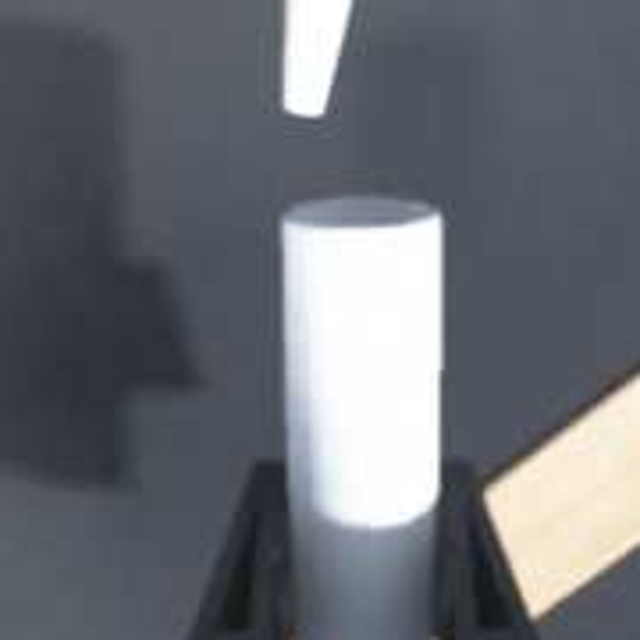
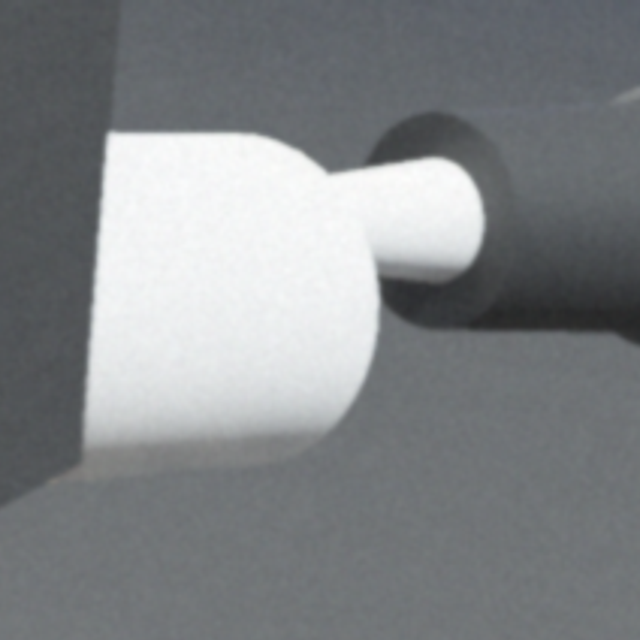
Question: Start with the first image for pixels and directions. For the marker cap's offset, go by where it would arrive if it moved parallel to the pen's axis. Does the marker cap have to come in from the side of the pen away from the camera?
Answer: Yes

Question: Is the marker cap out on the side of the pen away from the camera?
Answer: Yes

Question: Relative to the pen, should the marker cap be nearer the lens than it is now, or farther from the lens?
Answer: Nearer

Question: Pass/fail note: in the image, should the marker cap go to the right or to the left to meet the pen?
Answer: To the left

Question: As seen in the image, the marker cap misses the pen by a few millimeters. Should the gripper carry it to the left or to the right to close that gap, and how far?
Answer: To the left, 6.5 mm

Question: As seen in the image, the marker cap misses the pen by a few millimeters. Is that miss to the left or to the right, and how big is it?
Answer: To the right, 6.5 mm

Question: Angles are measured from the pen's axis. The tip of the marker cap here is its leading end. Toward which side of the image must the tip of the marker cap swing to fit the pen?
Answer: Right
